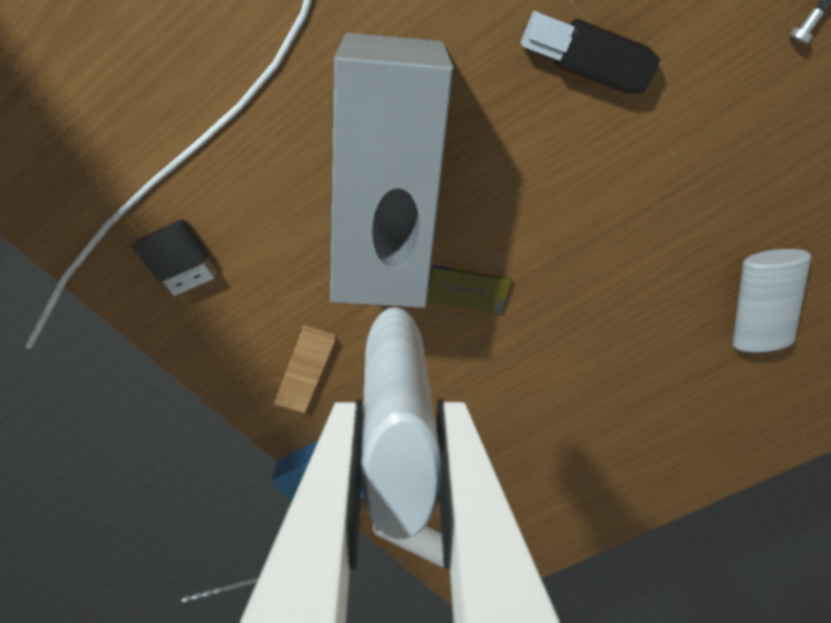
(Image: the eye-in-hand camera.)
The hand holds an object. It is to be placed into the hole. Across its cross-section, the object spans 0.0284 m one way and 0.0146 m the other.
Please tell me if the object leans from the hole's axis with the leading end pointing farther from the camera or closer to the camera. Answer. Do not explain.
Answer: farther
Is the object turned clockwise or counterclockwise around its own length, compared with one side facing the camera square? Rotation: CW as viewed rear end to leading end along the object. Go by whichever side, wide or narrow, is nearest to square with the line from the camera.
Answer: clockwise
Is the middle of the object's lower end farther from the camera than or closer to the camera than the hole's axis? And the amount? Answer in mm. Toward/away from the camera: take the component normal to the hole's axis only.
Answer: farther, 2.6 mm
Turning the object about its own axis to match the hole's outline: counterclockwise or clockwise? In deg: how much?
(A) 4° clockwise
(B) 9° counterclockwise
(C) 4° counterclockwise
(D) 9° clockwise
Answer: A
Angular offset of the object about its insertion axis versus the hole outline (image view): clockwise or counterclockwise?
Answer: counterclockwise
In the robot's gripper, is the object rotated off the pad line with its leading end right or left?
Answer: left
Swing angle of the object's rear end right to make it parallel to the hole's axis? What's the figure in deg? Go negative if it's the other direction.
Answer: -2
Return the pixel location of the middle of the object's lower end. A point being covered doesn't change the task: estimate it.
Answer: (394,357)
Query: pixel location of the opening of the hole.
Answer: (395,229)
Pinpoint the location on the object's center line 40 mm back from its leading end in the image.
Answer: (400,456)
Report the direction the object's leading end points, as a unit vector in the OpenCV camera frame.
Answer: [-0.06, -0.39, 0.92]
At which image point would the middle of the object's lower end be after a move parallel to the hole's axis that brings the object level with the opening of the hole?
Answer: (394,236)
